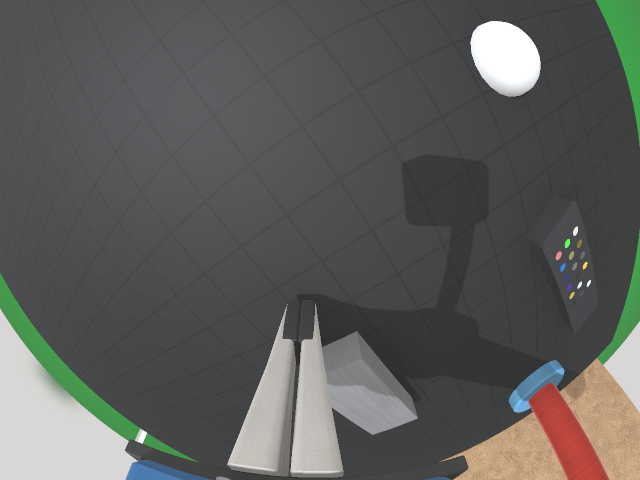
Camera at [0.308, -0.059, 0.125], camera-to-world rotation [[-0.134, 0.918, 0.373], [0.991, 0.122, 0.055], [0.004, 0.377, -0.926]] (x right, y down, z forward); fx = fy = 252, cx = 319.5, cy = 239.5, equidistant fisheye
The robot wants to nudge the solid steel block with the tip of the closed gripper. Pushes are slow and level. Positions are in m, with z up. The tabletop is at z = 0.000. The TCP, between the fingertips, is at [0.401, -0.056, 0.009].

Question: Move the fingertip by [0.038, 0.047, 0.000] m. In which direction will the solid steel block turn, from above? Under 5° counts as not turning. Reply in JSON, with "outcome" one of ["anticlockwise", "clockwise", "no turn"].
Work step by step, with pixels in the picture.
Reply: The push goes from [302, 312] to [365, 359].
In the picture, it goes mostly right.
The center of mass is at [366, 393].
The push's line passes above the center of mass.
Pushing right, above the center of mass, turns it clockwise.
Answer: {"outcome": "clockwise"}
